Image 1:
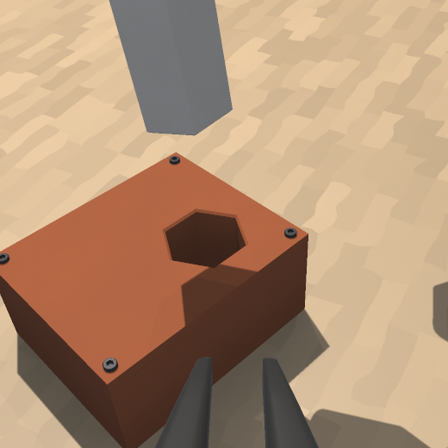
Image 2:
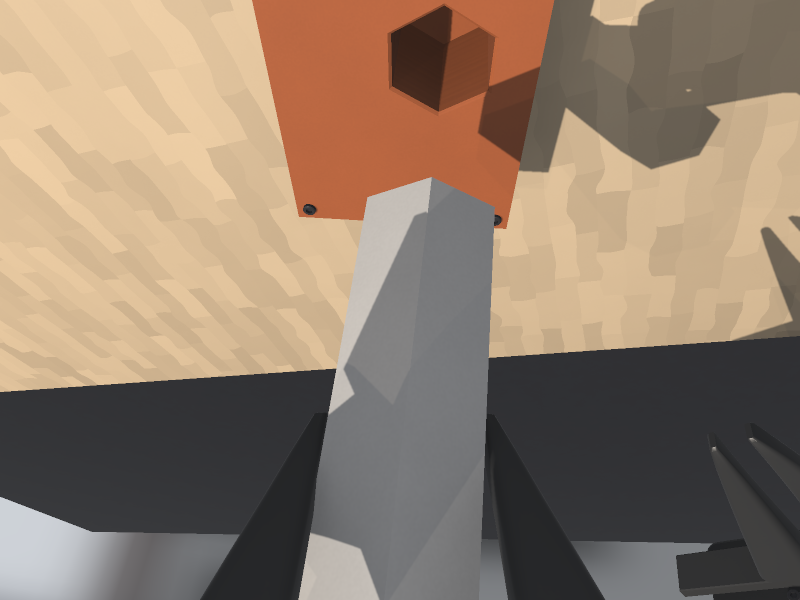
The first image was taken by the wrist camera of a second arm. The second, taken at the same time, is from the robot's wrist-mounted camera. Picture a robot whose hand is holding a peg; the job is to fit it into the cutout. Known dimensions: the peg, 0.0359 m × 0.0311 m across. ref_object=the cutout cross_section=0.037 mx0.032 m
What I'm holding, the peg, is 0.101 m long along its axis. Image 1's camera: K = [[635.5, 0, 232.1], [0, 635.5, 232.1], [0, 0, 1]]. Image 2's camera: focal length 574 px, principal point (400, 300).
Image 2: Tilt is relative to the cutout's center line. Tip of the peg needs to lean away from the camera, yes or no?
Yes
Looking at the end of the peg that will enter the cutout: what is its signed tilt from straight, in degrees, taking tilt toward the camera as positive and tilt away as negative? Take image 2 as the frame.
6°
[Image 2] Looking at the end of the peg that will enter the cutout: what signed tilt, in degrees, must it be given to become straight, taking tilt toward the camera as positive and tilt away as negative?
-6°
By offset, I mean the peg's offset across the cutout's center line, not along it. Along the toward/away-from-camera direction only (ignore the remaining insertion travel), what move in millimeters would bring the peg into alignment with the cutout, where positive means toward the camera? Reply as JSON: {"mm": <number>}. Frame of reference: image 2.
{"mm": 3}
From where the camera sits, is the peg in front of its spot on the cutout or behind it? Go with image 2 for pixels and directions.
behind
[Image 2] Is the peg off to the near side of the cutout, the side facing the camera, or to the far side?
far
